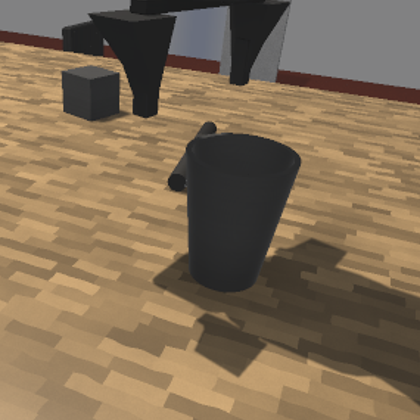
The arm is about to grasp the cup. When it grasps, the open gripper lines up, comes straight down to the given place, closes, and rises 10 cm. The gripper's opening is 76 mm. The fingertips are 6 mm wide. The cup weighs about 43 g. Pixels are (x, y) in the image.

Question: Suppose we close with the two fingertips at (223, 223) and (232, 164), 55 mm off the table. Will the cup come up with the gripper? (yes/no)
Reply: yes
